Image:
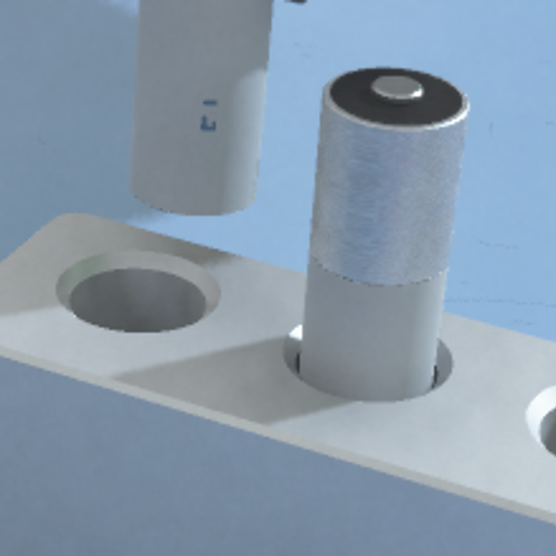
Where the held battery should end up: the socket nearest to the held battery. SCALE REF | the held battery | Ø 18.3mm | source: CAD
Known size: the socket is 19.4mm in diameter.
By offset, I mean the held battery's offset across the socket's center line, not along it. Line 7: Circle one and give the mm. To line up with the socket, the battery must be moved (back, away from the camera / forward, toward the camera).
Forward, toward the camera, 13.6 mm

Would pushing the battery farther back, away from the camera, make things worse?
Yes

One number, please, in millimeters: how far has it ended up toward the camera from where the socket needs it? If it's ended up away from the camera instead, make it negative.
-13.6 mm

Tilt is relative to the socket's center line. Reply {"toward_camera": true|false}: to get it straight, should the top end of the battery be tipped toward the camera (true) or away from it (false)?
{"toward_camera": true}

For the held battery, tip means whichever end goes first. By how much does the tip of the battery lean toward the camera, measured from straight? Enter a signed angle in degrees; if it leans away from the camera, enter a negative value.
5°

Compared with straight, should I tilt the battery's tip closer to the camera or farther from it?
Farther from the camera.

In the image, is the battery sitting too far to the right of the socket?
Yes
